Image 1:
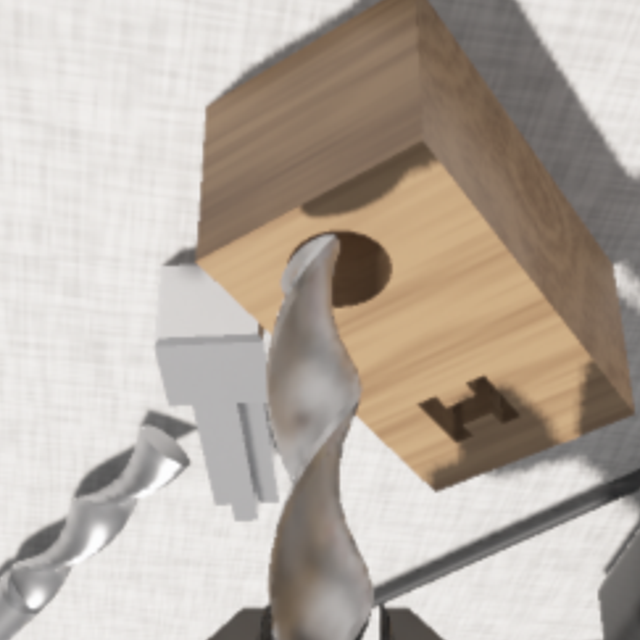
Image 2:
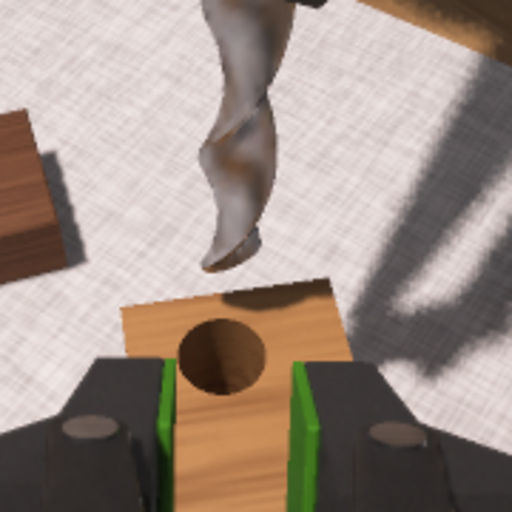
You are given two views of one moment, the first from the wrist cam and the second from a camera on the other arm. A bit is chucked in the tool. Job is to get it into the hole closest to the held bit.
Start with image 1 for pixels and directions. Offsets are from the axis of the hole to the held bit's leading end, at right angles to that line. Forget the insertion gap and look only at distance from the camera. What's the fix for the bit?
Move it away from the camera.
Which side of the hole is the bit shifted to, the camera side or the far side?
The camera side, 12.9 mm.
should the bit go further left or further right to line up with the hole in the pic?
further right
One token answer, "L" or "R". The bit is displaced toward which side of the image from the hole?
L
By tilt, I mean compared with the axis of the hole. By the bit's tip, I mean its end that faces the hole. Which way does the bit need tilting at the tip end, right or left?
Right
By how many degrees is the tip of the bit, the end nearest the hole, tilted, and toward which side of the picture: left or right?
2° to the left
